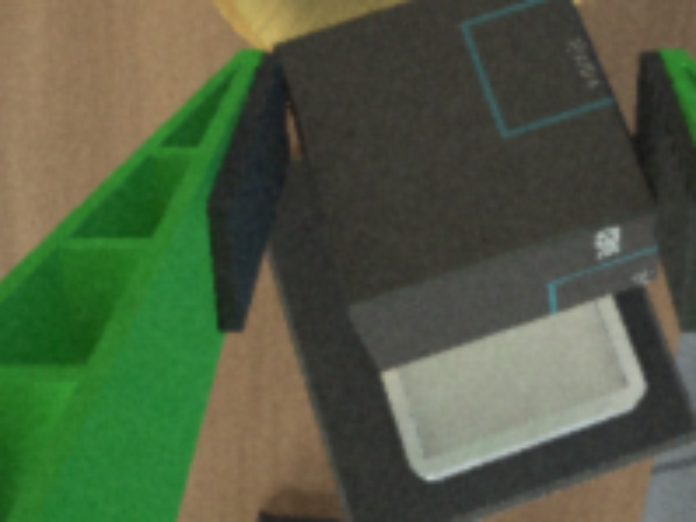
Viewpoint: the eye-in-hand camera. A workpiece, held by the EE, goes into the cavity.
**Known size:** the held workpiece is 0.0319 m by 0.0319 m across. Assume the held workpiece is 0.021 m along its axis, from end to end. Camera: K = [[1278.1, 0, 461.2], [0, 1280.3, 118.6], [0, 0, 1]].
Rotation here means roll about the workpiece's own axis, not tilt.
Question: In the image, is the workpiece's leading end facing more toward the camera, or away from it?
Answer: Away

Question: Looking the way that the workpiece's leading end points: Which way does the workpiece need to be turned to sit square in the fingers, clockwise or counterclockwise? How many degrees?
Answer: Clockwise, 18 degrees

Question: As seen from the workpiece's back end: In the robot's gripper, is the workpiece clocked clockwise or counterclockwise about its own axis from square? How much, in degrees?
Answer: Counterclockwise, 18 degrees

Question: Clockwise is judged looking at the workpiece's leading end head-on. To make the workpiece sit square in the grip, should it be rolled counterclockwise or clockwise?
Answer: Counterclockwise

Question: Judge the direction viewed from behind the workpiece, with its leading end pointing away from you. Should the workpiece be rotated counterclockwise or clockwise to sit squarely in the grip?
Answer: Clockwise
